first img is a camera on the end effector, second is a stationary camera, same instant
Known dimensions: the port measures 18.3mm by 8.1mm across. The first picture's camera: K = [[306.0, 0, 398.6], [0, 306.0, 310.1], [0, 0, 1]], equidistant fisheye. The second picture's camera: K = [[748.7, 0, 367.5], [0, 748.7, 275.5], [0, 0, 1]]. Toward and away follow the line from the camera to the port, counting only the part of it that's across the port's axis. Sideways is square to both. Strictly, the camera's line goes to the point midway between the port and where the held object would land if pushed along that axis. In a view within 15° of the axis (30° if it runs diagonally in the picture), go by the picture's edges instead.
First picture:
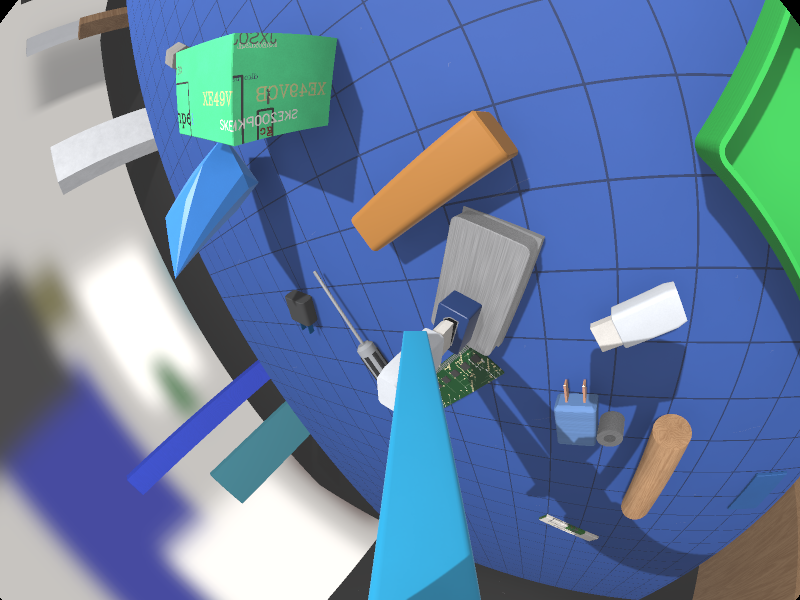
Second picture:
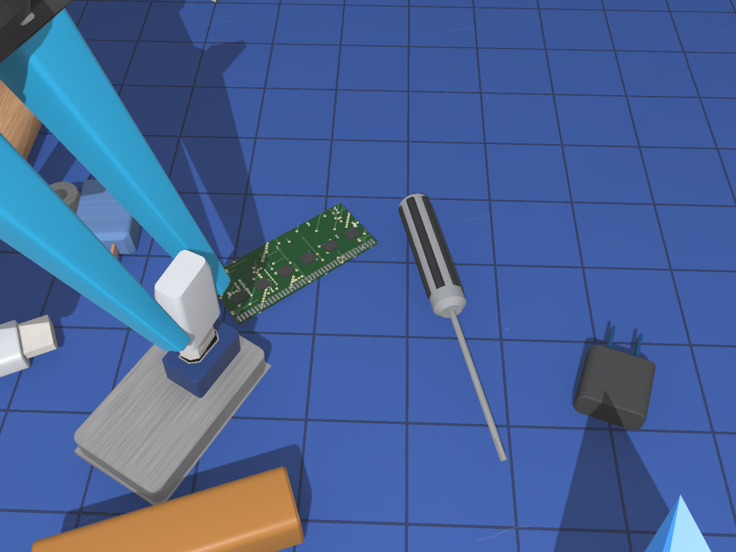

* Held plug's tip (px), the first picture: (446, 332)
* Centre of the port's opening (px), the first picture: (448, 330)
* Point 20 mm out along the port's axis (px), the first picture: (428, 350)
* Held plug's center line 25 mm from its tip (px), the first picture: (421, 358)
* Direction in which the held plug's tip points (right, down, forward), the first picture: [0.59, -0.49, 0.64]
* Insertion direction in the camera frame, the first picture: [0.63, -0.48, 0.61]
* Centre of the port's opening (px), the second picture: (200, 345)
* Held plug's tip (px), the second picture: (200, 343)
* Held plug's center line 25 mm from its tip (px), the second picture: (191, 313)
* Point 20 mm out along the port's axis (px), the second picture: (196, 322)
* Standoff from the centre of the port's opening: 2.5 mm
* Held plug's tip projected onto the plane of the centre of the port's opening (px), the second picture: (200, 345)
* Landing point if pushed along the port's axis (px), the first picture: (448, 330)
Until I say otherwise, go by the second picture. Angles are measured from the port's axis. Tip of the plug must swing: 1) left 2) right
1
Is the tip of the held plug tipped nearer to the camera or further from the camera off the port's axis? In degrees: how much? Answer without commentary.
1° nearer
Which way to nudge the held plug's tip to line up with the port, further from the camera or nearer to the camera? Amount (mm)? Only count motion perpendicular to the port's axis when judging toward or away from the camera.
0.1 mm further
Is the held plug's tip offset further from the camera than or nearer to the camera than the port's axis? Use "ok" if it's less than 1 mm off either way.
ok
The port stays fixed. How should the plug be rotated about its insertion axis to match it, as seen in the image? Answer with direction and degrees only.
clockwise 6 degrees
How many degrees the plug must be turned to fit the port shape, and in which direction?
6° clockwise
